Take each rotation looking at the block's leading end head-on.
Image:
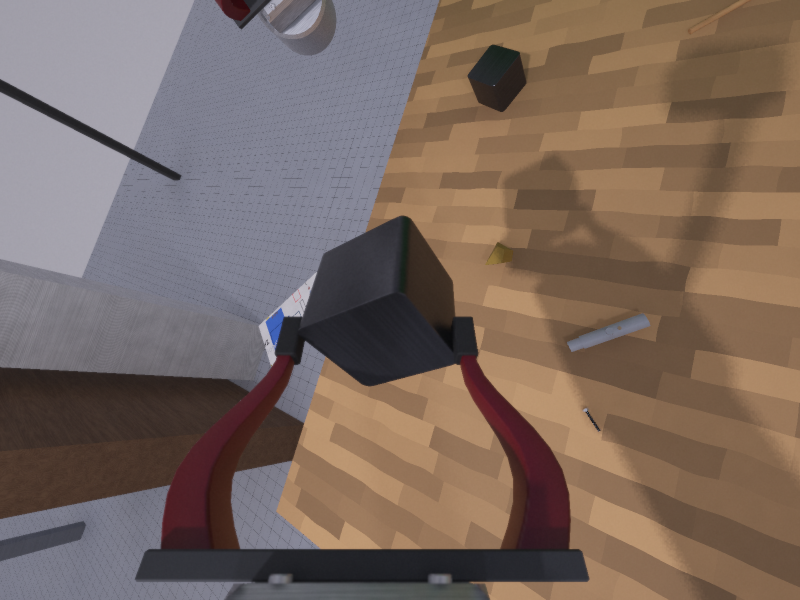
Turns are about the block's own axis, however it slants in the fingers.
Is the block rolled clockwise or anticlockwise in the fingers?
Clockwise
